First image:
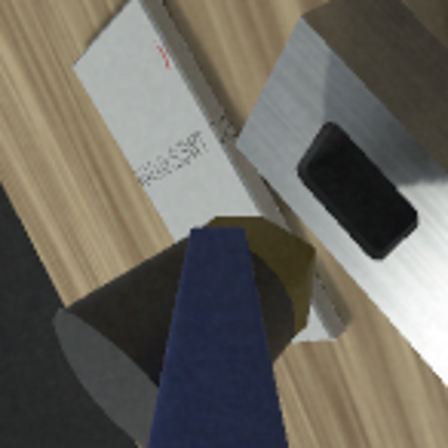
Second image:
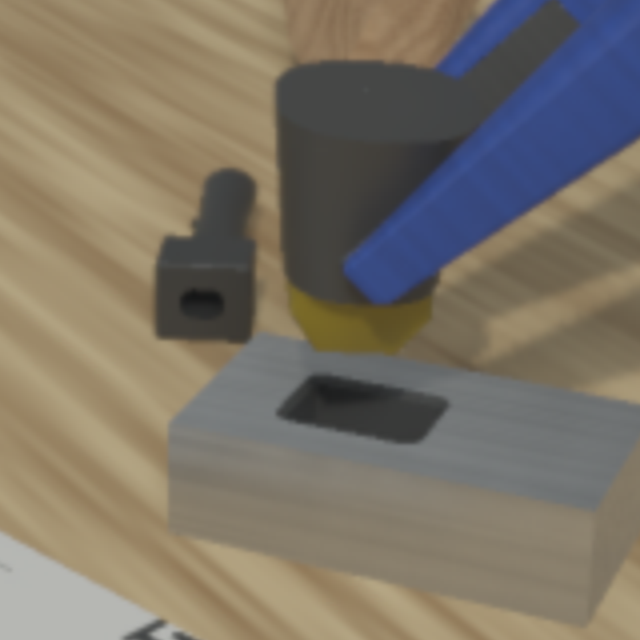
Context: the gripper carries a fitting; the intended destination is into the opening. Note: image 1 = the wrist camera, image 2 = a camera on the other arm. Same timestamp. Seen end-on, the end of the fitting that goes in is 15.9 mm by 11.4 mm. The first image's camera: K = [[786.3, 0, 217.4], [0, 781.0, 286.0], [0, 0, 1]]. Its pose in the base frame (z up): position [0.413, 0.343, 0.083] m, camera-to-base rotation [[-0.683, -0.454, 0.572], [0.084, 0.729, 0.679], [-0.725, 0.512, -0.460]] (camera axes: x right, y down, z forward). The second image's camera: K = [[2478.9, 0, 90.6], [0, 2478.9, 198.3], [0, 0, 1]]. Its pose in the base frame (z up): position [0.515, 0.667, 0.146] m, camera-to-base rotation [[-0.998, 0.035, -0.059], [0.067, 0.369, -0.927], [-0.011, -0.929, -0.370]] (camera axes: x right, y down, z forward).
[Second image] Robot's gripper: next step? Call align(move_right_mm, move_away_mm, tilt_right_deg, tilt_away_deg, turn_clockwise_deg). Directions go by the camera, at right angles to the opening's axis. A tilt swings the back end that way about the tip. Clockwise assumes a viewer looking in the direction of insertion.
align(1.5, 4.2, -3, 4, 25)
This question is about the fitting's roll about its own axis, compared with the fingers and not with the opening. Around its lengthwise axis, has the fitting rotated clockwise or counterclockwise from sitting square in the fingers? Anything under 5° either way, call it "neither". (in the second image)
neither
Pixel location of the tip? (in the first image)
(287, 248)
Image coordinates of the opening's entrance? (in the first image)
(354, 194)
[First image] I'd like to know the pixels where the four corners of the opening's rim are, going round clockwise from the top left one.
(331, 124), (416, 217), (375, 258), (298, 173)
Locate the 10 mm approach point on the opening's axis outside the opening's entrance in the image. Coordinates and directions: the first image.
(303, 229)
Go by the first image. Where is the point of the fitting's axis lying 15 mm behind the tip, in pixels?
(209, 316)
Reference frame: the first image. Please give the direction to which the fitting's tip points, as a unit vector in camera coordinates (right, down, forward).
[0.68, -0.59, 0.43]
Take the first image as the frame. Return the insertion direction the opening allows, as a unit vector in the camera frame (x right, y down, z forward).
[0.73, -0.51, 0.46]
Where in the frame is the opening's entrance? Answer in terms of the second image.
(363, 408)
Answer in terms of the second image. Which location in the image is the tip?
(352, 338)
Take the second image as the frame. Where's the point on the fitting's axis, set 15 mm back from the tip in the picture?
(364, 222)
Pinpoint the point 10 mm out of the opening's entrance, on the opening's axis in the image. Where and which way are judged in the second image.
(365, 331)
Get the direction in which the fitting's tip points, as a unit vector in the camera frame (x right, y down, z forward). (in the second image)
[-0.04, 0.90, 0.44]
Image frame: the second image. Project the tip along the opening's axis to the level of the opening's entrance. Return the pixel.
(350, 423)
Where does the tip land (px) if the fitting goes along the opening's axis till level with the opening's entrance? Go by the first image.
(340, 210)
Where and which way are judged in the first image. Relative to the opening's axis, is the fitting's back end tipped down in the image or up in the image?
Down
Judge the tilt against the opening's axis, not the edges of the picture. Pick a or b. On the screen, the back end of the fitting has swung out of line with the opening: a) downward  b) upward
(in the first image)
a
